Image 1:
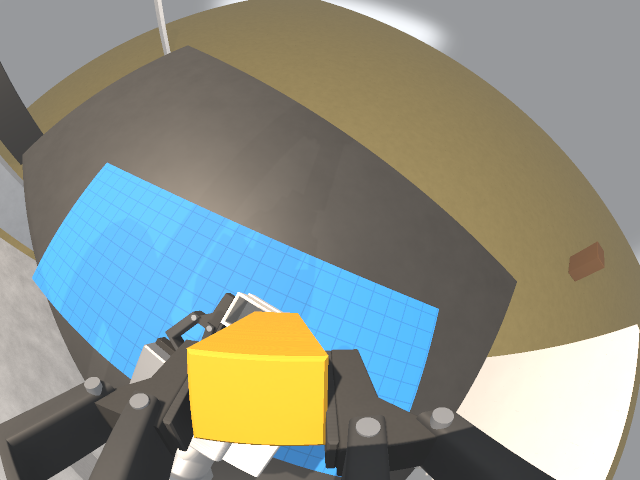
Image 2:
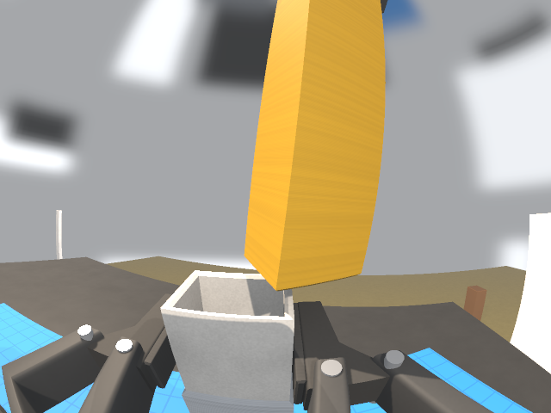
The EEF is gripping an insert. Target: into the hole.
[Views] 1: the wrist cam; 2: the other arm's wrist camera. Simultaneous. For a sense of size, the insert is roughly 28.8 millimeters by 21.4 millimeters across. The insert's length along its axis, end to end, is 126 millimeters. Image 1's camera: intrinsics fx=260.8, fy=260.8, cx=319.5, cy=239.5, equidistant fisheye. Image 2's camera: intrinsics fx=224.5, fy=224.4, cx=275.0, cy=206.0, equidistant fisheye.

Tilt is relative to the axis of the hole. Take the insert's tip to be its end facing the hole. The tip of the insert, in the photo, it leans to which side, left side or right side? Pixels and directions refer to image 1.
left
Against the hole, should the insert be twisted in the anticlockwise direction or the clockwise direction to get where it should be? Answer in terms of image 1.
clockwise
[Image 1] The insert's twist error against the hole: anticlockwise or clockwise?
The twist error is anticlockwise.
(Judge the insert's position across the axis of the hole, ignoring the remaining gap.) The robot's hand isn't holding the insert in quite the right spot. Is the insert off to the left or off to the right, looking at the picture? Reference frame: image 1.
It's off to the right.
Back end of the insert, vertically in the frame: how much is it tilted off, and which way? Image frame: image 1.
4°, down
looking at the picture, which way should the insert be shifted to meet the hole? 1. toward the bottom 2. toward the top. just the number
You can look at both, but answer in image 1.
2
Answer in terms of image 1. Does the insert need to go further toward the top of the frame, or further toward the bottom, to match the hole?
Further toward the top
